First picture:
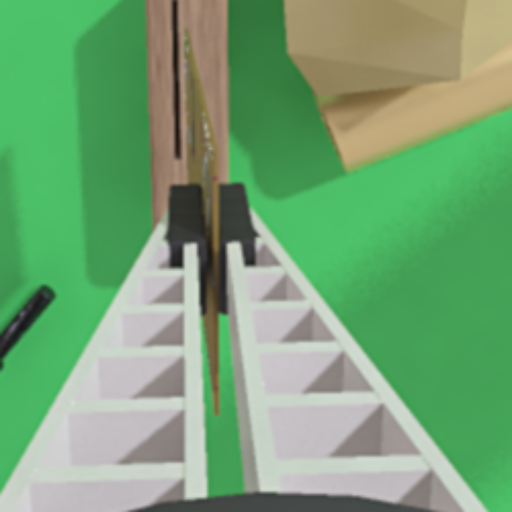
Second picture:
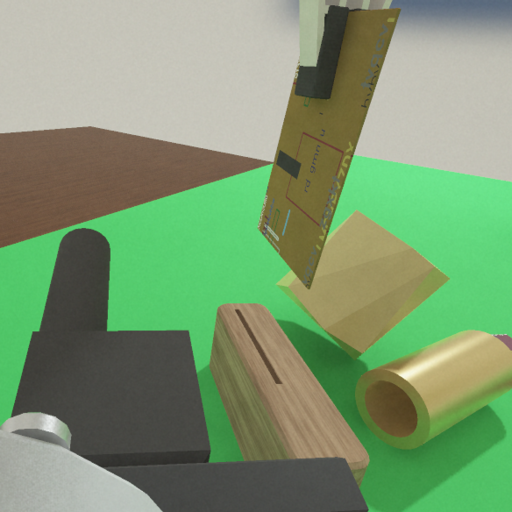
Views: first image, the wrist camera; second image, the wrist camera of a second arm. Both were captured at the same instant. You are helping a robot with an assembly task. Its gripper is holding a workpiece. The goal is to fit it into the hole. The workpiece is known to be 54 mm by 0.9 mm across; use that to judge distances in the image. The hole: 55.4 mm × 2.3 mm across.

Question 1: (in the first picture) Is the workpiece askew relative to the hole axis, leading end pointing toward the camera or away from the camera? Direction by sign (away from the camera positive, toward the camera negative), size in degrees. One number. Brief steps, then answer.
Leading end at (187, 120)
50 mm back along its center line: (201, 200)
If it were straight, that would be at (189, 190)
The difference has a component of 10.2 px away from the camera
At about 4.2 px/mm, that's 10.2 / 4.2 = 2.4 mm
Its tail end leans asin(2.4 / 50) = 3° that way, so its leading end points toward the camera
=> -3
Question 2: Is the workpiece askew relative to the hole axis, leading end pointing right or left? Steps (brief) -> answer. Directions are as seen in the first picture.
Leading end at (187, 120)
50 mm back along its center line: (201, 200)
If it were straight, that would be at (189, 190)
The difference has a component of 11.9 px right
At about 4.51 px/mm, that's 11.9 / 4.51 = 2.6 mm
Its tail end leans asin(2.6 / 50) = 3° that way, so its leading end points left
=> Left
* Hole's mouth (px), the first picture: (176, 81)
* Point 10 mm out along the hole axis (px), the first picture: (176, 89)
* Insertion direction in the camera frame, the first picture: [-0.03, -0.24, 0.97]
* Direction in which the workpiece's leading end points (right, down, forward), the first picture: [-0.08, -0.29, 0.96]
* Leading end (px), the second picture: (280, 255)
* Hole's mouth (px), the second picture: (255, 341)
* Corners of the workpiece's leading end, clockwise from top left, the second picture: (258, 229), (260, 229), (308, 287), (305, 287)
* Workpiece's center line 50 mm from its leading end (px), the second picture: (315, 128)
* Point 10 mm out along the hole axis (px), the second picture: (259, 322)
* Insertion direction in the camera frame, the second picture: [-0.08, 0.91, 0.41]
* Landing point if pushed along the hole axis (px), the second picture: (262, 341)
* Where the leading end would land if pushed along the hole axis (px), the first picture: (186, 81)
